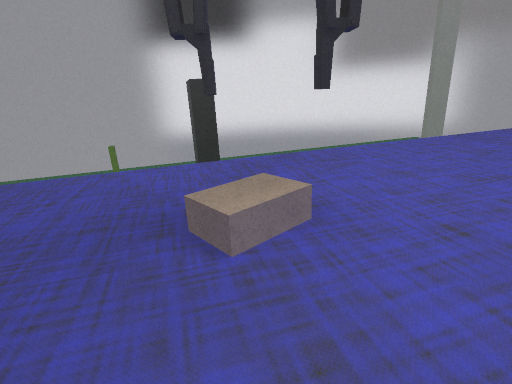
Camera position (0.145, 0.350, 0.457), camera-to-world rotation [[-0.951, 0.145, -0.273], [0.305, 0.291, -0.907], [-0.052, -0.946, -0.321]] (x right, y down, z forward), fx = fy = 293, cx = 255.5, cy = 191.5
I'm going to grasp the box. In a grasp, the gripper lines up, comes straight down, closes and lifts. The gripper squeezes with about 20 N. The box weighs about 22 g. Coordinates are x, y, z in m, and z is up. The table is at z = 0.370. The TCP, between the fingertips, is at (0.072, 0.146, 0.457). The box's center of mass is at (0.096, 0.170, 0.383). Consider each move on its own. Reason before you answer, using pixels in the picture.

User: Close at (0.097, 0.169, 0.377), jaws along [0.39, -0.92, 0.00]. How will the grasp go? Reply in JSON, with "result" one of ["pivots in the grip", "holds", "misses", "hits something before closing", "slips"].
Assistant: Open fingertips: (219, 202) and (285, 230)
Their height above the table: 0.007 m
Way in: clear.
The fingers overlap it by 0.018 m from their tips.
Width at the pads: 0.048 m
Once gripped, the pads press on it head-on.
Weight: about 22 g
Center of mass: (250, 207), 0.001 m horizontally from the middle of where it's gripped
The pads can hold that.
Answer: {"result": "holds"}

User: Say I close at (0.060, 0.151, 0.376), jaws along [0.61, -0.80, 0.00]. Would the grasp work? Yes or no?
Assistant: Open fingertips: (250, 193) and (330, 208)
Their height above the table: 0.006 m
Way in: clear.
The fingers overlap it by 0.020 m from their tips.
They meet a corner or a slope.
That's too steep for friction to hold.
Answer: No

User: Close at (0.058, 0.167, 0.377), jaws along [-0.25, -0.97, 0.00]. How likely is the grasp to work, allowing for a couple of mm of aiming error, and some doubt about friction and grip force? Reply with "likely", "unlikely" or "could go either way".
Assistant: Open fingertips: (290, 189) and (309, 225)
Their height above the table: 0.007 m
Way in: clear.
The fingers overlap it by 0.018 m from their tips.
They meet a corner or a slope.
That's too steep for friction to hold.
Answer: unlikely

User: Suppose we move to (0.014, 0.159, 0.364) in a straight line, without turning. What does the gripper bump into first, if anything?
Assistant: Path of the gripper's tip: (266, 92) to (343, 208)
Height above the table: 0.087 m to -0.006 m
After 0.073 m, a finger hits the box at (270, 179).
Answer: The box

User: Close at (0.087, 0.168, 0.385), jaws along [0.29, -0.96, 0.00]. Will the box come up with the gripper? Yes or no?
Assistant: Open fingertips: (235, 189) and (295, 216)
Their height above the table: 0.015 m
Way in: clear.
The fingers overlap it by 0.010 m from their tips.
Width at the pads: 0.050 m
Once gripped, the pads press on it about 5° from head-on.
Weight: about 22 g
Center of mass: (250, 207), 0.009 m horizontally from the middle of where it's gripped
The pads can hold that.
Answer: Yes

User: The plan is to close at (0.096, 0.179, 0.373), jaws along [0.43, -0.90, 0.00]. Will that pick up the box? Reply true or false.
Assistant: Open fingertips: (222, 212) and (296, 243)
Their height above the table: 0.003 m
Way in: clear.
The fingers overlap it by 0.023 m from their tips.
Width at the pads: 0.049 m
Once gripped, the pads press on it head-on.
Weight: about 22 g
Center of mass: (250, 207), 0.004 m horizontally from the middle of where it's gripped
The pads can hold that.
Answer: true
